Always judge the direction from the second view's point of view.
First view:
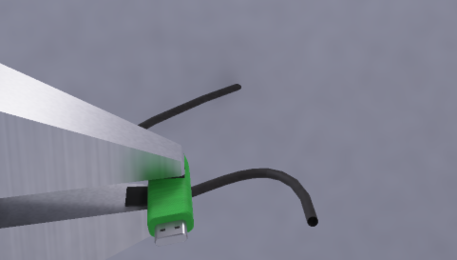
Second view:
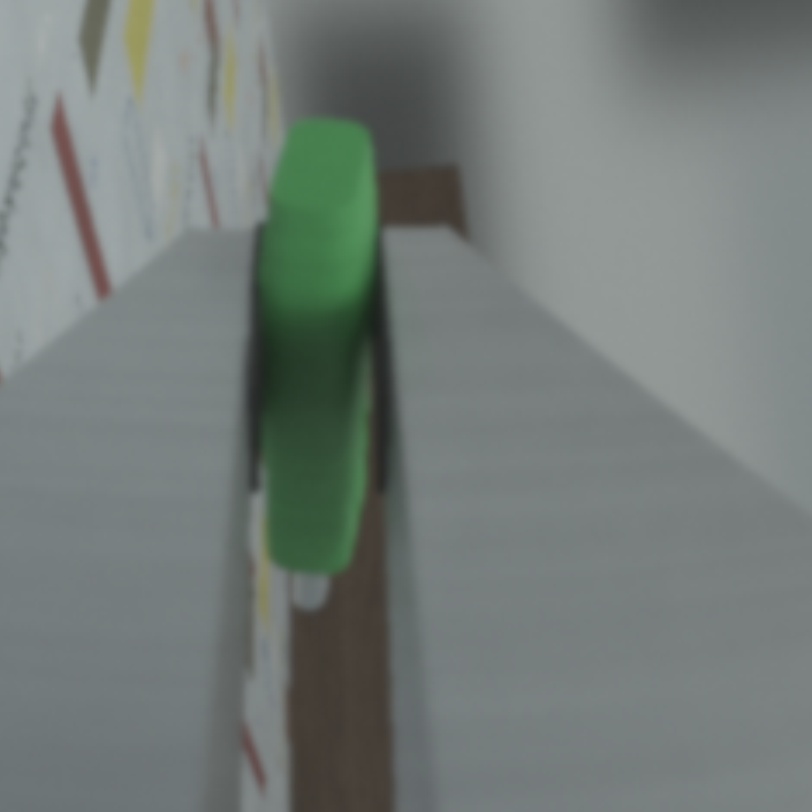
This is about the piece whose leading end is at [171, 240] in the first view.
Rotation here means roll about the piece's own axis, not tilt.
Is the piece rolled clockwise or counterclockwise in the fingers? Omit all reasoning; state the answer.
clockwise
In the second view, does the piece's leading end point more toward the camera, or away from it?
away
